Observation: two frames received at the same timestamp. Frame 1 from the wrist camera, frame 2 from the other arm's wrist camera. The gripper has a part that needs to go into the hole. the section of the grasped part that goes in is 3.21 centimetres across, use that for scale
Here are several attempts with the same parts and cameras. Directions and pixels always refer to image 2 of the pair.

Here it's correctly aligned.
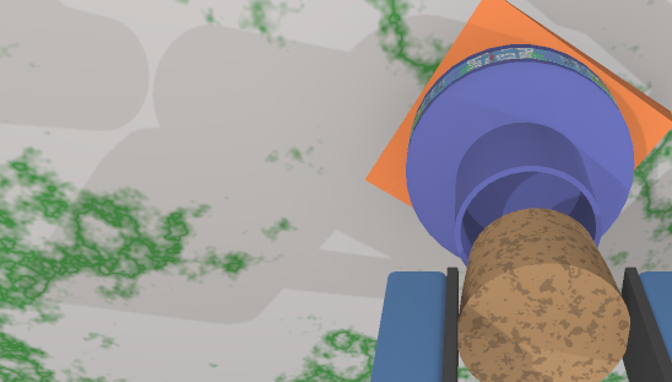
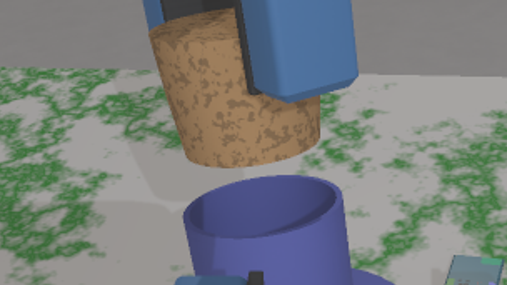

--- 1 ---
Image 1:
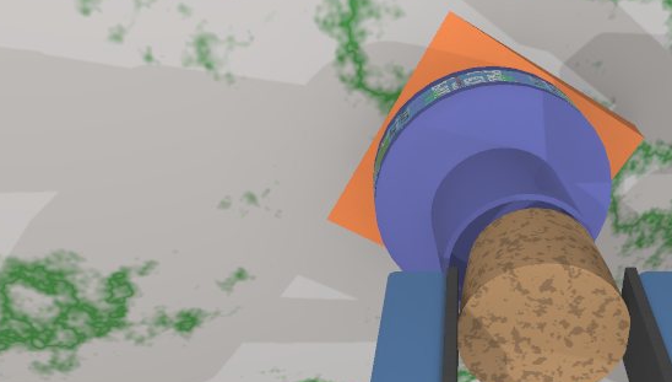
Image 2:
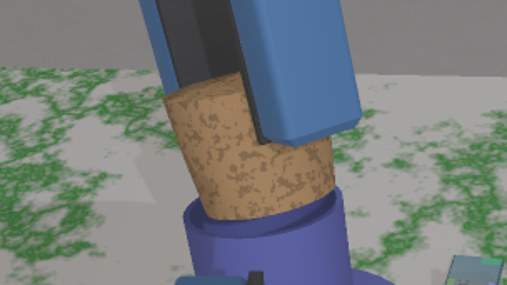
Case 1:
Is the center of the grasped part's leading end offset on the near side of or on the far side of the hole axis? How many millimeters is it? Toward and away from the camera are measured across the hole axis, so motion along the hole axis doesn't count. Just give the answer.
Near side, 1.8 mm
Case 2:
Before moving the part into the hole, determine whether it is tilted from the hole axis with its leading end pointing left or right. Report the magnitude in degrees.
Right, 5°
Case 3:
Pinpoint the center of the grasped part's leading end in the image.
(271, 196)
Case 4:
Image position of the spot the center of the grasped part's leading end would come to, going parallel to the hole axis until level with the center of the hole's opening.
(272, 205)
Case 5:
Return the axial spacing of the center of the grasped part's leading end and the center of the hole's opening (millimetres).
2.2 mm
